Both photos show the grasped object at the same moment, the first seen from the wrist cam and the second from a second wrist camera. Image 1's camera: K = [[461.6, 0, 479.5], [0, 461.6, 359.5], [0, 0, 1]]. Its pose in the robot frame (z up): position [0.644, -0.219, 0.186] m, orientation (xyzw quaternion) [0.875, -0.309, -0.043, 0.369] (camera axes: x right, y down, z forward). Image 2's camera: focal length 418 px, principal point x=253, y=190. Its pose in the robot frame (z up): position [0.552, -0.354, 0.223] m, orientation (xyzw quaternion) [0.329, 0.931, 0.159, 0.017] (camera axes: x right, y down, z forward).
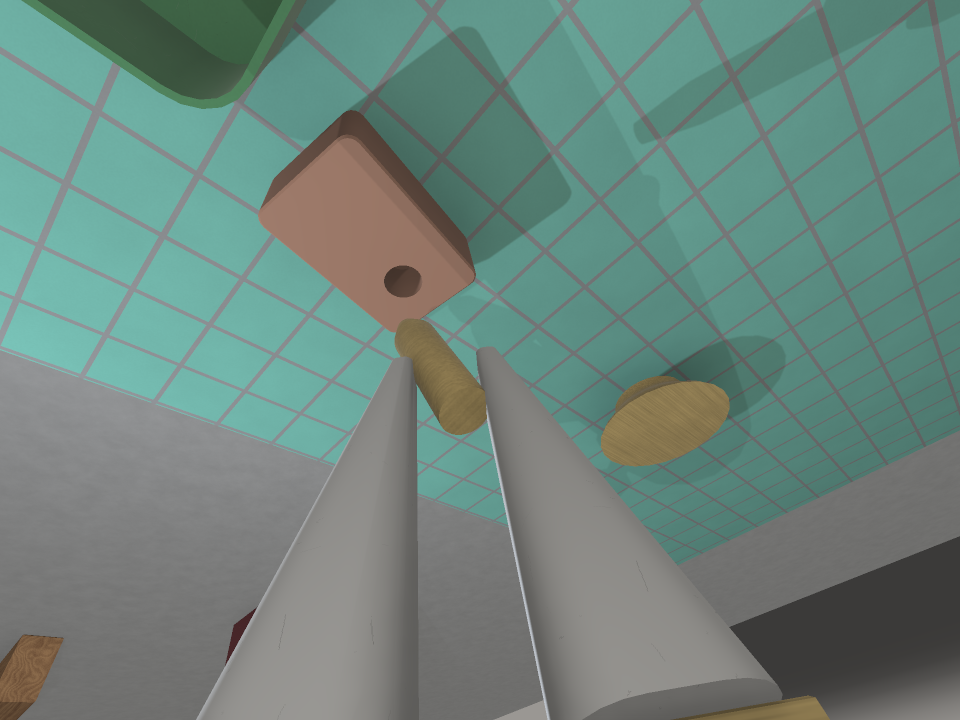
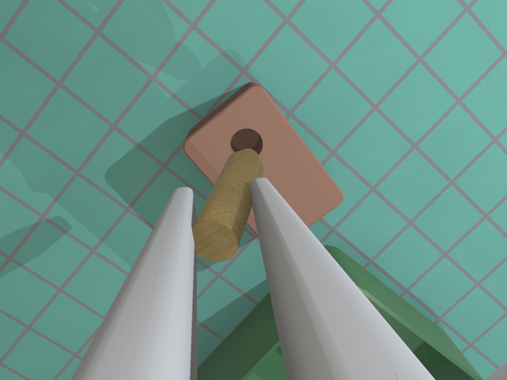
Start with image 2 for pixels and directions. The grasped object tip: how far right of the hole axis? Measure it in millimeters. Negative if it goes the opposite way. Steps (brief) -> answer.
Tip at x=248, y=158, hole at x=246, y=144
Gap along the axis ≈ 33.6 mm
Pushed straight in, it lands at x=244, y=143
Its miss has a component of 1.8 px left
Scale that way ≈ 1.88 px/mm
Offset = 1.8 / 1.88 = 1.0 mm
So: -1.0

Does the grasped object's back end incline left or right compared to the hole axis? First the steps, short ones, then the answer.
Tip at x=248, y=158
50 mm back along its center line: x=222, y=221
If it were straight, that would be at x=257, y=192
The difference has a component of 35.7 px left
At about 2.88 px/mm, that's 35.7 / 2.88 = 12.4 mm
Its back end leans asin(12.4 / 50) = 14° that way, so its tip points right
So: left

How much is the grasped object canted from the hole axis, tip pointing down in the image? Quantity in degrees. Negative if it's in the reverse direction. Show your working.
Tip at x=248, y=158
50 mm back along its center line: x=222, y=221
If it were straight, that would be at x=257, y=192
The difference has a component of 30.6 px down in the image
At about 2.7 px/mm, that's 30.6 / 2.7 = 11.3 mm
Its back end leans asin(11.3 / 50) = 13° that way, so its tip points up in the image
So: -13

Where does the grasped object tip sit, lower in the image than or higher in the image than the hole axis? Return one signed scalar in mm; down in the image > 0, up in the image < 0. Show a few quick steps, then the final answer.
Tip at x=248, y=158, hole at x=246, y=144
Gap along the axis ≈ 33.6 mm
Pushed straight in, it lands at x=244, y=143
Its miss has a component of 1.5 px up in the image
Scale that way ≈ 1.86 px/mm
Offset = 1.5 / 1.86 = 0.8 mm
So: -0.8
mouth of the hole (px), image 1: x=403, y=281
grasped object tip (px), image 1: x=408, y=329
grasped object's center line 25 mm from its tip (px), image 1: x=427, y=356
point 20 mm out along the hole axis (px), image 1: x=404, y=307
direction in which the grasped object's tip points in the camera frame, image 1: [-0.40, -0.45, 0.80]
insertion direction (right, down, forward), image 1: [-0.15, -0.67, 0.72]
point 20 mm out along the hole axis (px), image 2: x=249, y=153
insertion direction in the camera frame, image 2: [-0.07, -0.31, 0.95]
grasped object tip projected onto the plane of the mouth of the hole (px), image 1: x=405, y=283
